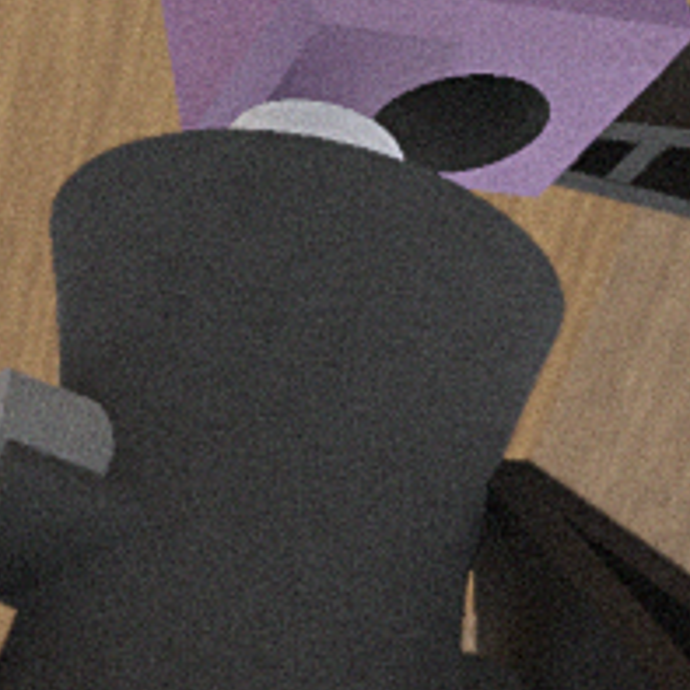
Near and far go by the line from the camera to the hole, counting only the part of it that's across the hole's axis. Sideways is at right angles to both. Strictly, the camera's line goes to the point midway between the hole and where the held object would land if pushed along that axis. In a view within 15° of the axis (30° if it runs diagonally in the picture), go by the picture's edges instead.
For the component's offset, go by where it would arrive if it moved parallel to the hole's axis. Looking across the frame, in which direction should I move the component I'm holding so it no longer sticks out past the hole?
To the right.

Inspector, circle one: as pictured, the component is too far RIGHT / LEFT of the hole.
Left

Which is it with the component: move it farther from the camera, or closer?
Move it farther from the camera, 5.1 mm.

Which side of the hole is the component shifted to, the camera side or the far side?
The camera side, 5.1 mm.

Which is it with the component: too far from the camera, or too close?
Too close to the camera, 5.1 mm.

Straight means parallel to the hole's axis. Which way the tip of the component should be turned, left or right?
It should be turned to the left.

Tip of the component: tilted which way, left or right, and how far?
17° to the right
